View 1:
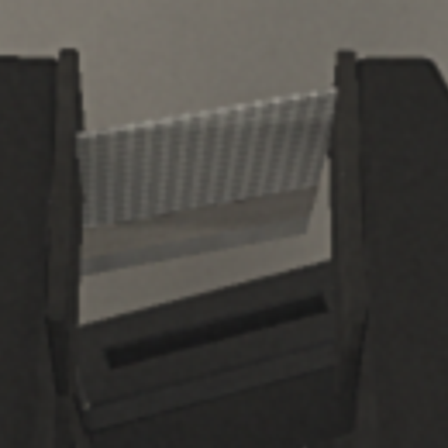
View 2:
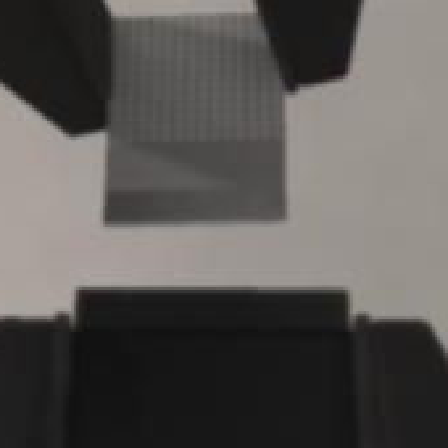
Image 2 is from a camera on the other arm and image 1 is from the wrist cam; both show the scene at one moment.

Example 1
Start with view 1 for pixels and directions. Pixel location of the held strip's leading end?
(193,251)
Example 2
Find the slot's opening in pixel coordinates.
(218,329)
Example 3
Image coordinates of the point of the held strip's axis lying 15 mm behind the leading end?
(202,179)
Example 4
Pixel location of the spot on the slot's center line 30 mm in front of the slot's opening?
(227,154)
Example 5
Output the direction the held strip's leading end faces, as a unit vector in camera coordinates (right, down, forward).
[-0.04, 0.39, 0.92]
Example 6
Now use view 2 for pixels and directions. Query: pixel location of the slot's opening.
(212,309)
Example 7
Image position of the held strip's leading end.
(194,223)
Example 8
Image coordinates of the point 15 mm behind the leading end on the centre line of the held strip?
(196,104)
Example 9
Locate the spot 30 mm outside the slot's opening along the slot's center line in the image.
(213,83)
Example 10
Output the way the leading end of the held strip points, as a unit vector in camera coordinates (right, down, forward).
[0.00, 0.89, -0.45]
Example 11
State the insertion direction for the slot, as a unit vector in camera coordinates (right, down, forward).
[0.00, 0.83, -0.56]
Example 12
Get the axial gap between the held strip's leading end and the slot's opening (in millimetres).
12.2
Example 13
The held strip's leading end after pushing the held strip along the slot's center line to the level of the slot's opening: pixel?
(193,320)
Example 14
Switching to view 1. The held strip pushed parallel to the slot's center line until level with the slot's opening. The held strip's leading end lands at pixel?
(191,316)
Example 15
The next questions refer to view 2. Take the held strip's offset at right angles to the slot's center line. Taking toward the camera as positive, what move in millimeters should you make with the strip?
1.9 mm
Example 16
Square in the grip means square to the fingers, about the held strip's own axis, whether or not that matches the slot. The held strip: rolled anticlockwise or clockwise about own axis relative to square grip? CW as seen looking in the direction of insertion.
anticlockwise
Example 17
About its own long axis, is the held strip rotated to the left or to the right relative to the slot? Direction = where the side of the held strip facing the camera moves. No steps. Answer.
left
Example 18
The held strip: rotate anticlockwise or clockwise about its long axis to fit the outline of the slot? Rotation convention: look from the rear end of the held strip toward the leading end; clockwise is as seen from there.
anticlockwise
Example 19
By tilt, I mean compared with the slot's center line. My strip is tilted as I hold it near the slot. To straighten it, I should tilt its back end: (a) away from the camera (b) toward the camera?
a
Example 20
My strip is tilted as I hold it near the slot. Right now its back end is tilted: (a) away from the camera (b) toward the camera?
b
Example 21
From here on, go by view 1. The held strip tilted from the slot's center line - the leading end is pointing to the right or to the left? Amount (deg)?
2° left
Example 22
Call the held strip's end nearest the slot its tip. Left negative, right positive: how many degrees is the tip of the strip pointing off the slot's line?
-2°
